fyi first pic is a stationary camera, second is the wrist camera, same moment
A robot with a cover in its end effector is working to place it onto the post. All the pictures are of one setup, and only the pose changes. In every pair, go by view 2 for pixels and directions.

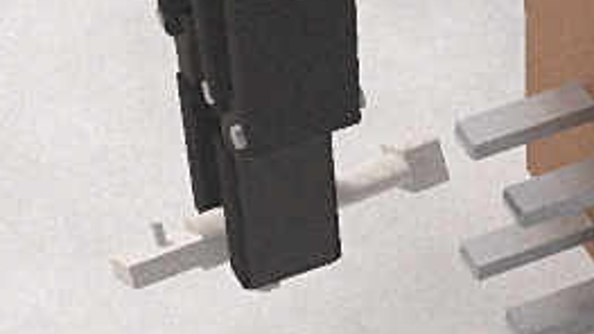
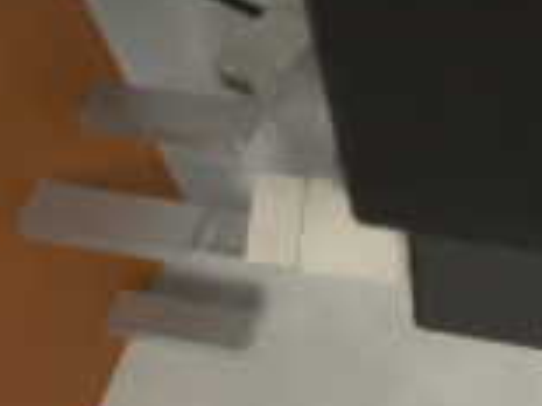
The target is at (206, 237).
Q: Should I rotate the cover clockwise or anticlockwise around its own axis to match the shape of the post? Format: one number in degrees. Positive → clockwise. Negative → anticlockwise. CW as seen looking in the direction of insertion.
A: +31
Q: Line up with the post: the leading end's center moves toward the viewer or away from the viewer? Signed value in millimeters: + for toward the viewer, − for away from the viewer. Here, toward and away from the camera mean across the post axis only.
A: 0
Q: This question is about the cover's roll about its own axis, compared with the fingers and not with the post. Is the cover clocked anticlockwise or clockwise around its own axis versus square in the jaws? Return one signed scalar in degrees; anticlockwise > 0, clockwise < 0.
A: +31
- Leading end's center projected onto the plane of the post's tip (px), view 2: (209, 211)

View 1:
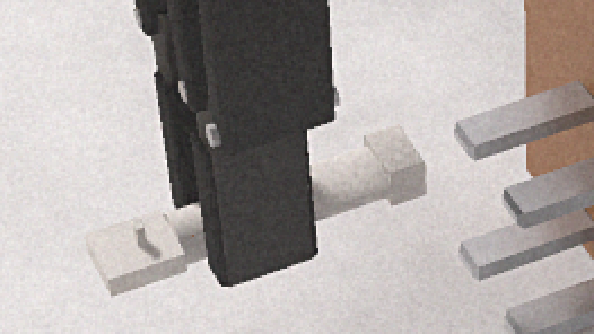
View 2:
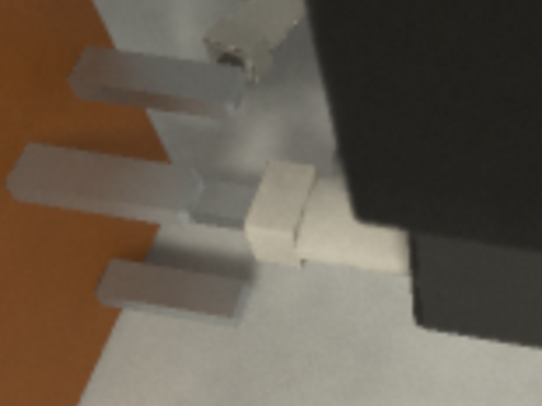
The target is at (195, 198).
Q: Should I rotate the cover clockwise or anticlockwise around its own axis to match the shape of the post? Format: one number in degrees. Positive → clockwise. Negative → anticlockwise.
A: 0
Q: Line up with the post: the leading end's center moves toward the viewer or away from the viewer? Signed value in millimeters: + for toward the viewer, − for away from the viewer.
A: 0
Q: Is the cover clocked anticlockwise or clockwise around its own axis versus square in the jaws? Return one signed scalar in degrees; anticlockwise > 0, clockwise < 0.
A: 0
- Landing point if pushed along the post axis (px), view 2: (195, 198)

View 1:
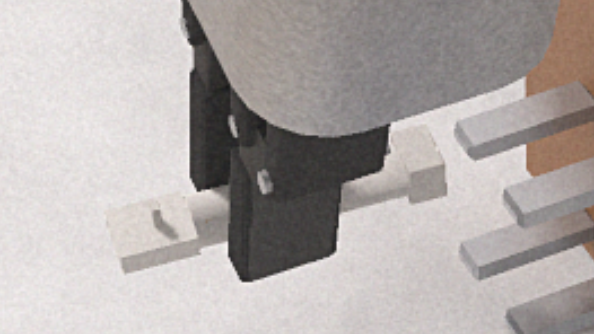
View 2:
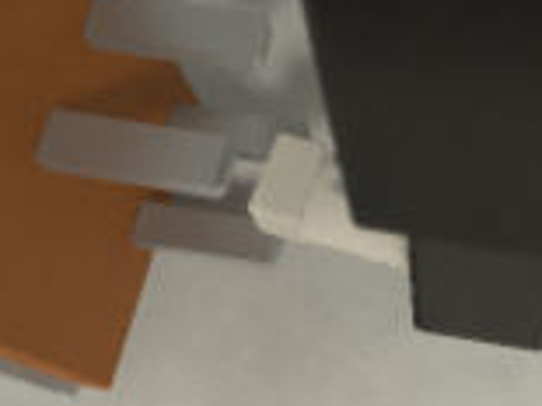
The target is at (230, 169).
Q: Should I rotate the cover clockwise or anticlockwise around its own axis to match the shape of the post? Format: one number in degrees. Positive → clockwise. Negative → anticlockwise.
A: -2
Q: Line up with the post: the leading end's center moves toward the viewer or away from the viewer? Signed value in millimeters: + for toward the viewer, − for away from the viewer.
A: +2
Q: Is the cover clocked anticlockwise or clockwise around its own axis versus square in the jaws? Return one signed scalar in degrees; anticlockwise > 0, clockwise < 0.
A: +11
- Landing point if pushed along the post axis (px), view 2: (234, 176)

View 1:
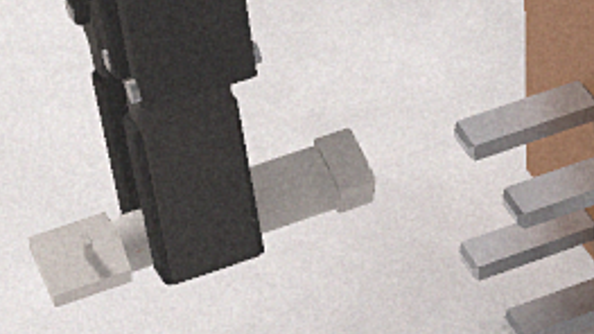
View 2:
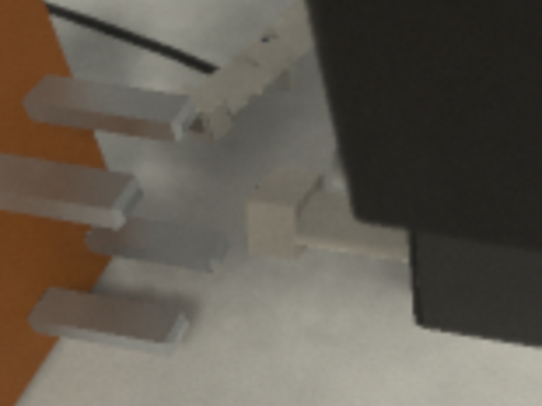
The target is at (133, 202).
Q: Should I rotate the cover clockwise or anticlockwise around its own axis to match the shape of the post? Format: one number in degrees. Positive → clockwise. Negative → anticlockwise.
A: -17
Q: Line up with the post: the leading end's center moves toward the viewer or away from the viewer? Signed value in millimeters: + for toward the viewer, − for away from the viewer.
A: -2
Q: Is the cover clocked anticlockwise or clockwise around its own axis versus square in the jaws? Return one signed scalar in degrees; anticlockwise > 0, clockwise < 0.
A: -28
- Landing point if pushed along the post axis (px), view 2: (127, 186)

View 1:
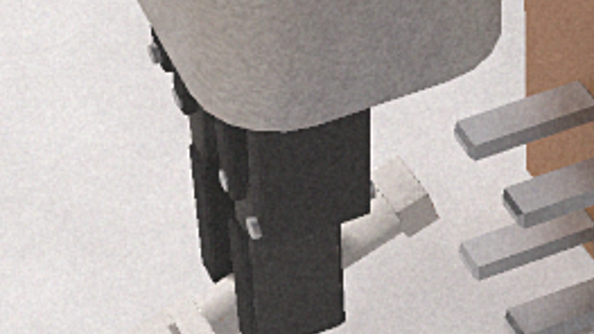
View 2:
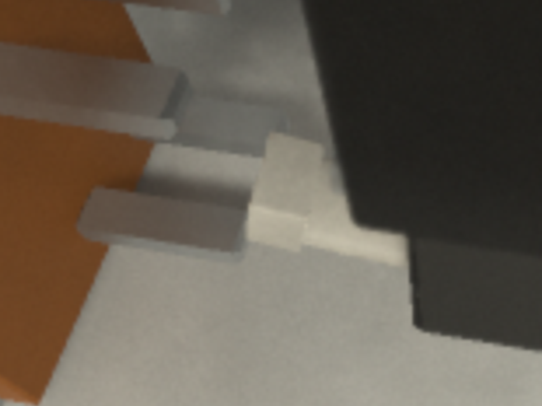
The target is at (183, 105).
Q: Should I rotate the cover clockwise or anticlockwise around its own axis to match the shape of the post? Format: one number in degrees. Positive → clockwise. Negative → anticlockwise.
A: -4
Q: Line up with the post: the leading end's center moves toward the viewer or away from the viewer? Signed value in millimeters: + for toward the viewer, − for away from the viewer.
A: +8
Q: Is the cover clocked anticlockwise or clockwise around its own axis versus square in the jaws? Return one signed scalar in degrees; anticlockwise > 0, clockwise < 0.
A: -1
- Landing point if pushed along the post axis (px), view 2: (201, 176)

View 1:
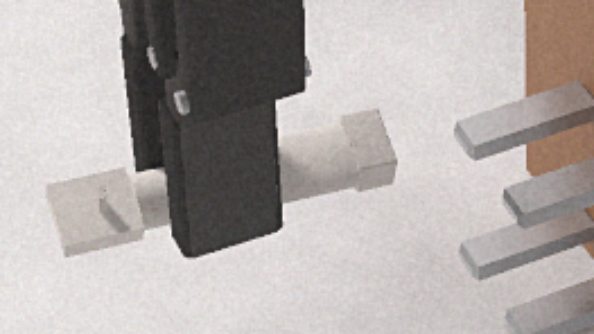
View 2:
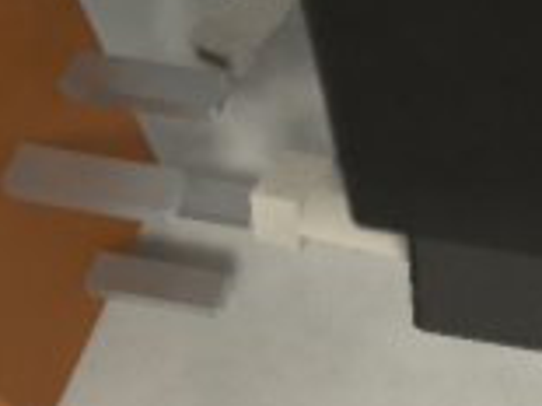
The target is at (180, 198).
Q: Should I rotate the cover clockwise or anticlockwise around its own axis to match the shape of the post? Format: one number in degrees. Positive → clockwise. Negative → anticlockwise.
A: -19
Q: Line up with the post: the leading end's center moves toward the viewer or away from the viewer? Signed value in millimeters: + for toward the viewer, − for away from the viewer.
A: -6
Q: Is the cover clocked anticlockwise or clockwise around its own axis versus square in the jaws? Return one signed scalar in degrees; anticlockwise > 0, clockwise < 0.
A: -18
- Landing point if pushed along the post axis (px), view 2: (169, 176)
